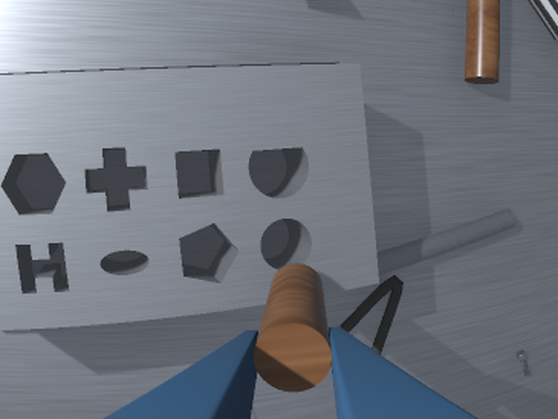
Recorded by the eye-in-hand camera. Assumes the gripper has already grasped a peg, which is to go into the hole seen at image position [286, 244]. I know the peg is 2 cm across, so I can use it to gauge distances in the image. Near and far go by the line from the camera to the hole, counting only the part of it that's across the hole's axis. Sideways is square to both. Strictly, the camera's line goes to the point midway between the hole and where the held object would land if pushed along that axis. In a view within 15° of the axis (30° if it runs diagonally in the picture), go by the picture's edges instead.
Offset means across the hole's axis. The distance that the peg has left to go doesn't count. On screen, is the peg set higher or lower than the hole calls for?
lower
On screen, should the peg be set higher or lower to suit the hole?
higher
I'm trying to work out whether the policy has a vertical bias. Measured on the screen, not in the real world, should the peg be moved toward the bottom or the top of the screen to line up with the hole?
Top
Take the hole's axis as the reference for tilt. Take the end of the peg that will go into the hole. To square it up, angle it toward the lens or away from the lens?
Toward the lens
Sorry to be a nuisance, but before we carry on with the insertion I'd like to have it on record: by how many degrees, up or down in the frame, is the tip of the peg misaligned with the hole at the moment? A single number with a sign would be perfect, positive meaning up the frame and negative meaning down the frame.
+11.9°
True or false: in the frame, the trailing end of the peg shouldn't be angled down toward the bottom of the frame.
True
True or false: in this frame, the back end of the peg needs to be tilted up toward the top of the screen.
True
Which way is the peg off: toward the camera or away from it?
Away from the camera, 10.3 mm.
